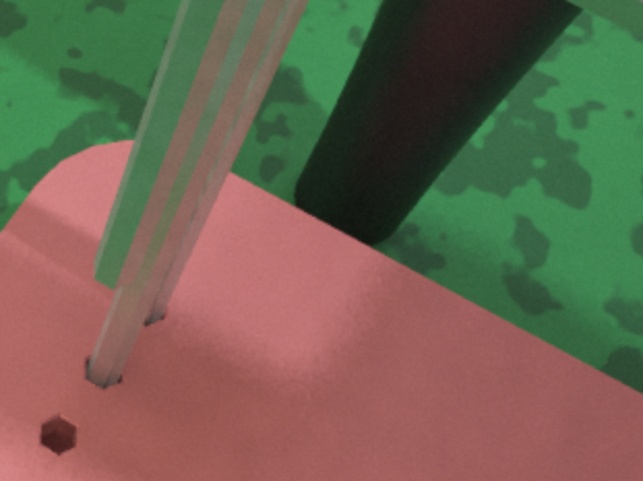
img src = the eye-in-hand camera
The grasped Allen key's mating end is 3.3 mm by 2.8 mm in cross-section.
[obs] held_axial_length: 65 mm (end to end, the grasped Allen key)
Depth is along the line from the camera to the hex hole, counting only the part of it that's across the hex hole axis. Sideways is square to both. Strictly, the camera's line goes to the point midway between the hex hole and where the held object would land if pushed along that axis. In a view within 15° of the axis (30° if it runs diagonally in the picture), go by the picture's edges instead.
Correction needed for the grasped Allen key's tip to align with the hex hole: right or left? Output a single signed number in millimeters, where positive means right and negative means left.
0
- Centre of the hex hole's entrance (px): (59, 434)
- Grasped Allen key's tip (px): (113, 271)
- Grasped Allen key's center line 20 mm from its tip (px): (184, 81)
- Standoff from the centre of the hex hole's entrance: 29 mm
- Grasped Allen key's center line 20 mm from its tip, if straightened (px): (180, 86)
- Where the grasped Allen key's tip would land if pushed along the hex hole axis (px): (54, 434)
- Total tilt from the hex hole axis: 1 deg
